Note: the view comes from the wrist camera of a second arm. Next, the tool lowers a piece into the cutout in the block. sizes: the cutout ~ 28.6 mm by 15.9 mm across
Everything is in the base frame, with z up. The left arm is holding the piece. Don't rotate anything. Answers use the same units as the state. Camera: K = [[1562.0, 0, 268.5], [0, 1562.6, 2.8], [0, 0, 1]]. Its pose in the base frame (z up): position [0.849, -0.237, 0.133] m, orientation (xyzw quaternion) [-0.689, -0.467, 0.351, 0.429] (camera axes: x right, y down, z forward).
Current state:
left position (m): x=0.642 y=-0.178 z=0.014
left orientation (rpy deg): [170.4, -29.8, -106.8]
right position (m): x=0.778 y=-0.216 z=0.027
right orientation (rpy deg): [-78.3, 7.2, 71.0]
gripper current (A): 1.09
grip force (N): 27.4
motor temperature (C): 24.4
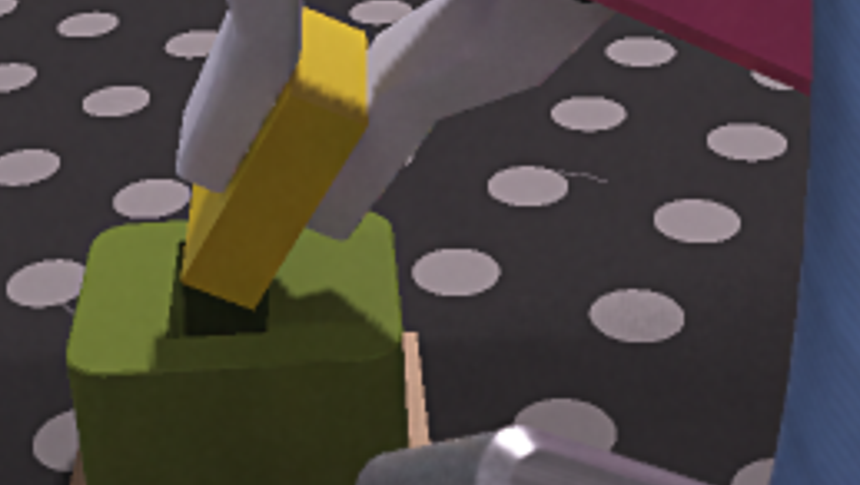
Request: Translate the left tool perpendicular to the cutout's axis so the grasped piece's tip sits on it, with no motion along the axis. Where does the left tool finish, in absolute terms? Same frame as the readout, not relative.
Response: x=0.642 y=-0.179 z=0.014
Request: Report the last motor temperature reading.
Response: 24.4 C
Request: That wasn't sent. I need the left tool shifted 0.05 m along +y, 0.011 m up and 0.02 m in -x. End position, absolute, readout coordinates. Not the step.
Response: x=0.622 y=-0.128 z=0.025
